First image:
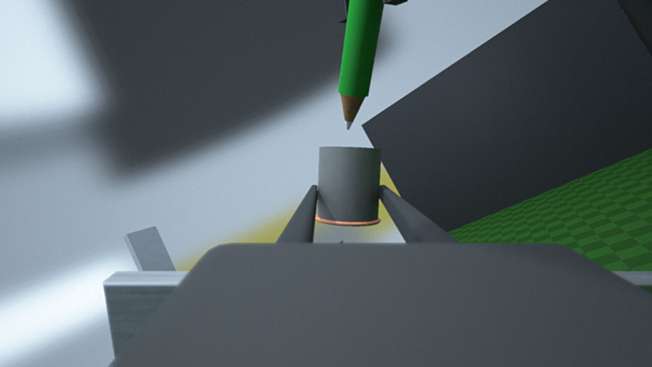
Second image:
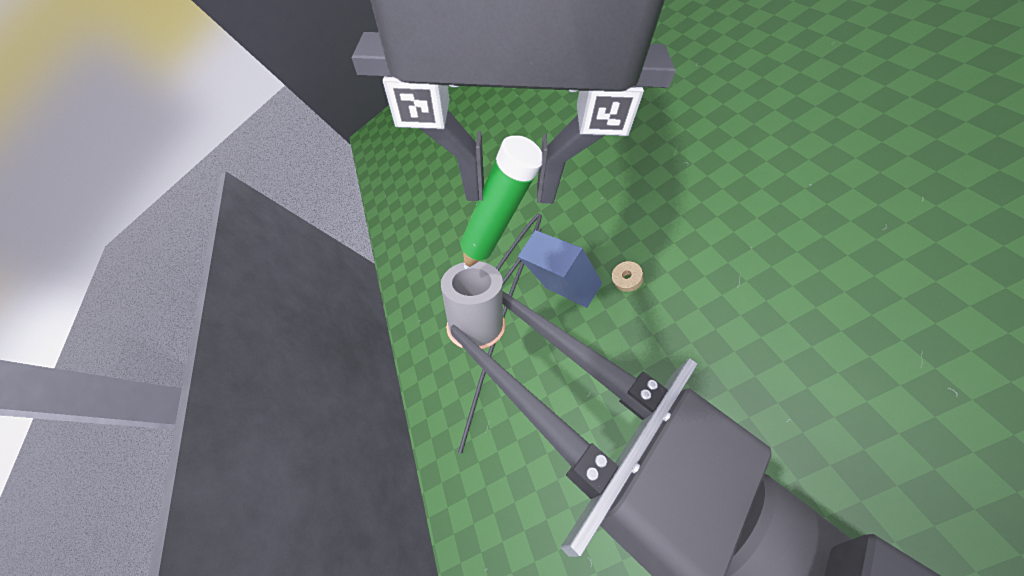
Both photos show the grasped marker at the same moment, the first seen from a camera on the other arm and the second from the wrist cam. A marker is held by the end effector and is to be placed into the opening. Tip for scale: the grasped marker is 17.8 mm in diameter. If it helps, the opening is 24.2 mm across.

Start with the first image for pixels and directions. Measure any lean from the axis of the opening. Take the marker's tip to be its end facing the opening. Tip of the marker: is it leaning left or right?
Left.
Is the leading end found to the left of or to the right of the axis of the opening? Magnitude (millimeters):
2.0 mm left
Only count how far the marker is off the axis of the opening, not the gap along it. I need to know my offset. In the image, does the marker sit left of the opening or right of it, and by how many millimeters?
Left of it, 2.0 mm
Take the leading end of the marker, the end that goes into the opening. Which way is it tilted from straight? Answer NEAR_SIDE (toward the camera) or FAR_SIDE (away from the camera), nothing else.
FAR_SIDE
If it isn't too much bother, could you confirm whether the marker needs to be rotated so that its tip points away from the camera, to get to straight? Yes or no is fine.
No
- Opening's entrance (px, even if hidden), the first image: (350, 148)
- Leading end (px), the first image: (347, 129)
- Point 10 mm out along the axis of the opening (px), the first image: (350, 131)
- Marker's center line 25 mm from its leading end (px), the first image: (354, 87)
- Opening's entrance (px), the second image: (471, 281)
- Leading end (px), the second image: (466, 267)
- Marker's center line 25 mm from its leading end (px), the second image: (478, 242)
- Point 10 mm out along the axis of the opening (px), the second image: (470, 269)
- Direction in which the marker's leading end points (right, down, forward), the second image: [-0.36, 0.49, 0.79]
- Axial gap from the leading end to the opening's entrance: 11.5 mm
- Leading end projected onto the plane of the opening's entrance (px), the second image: (467, 281)
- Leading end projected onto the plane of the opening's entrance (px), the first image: (346, 148)
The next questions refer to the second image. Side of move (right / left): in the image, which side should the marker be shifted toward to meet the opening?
Right
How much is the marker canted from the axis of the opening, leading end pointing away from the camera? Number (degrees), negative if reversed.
+16
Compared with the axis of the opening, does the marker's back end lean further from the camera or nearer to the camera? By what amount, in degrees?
16° nearer
